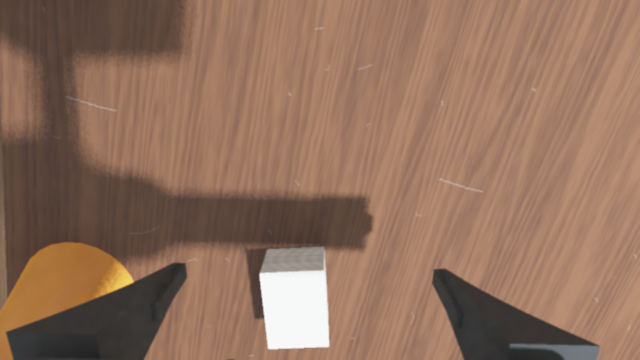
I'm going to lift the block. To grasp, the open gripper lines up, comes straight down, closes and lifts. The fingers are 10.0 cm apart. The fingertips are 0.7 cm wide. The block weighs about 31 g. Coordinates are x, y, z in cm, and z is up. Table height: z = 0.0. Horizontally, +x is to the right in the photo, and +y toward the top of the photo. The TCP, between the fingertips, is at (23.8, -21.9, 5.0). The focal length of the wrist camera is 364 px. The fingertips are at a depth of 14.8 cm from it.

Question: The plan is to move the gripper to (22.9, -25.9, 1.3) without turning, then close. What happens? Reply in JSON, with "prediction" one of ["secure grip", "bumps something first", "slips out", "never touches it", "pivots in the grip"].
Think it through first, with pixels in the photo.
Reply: Open fingertips: (202, 298) and (387, 303)
Their height above the table: 1.3 cm
Way in: clear.
The fingers overlap it by 1.2 cm from their tips.
Width at the pads: 3.1 cm
Once gripped, the pads press on it head-on.
Weight: about 31 g
Center of mass: (297, 296), 0.3 cm horizontally from the middle of where it's gripped
The pads can hold that.
Answer: {"prediction": "secure grip"}
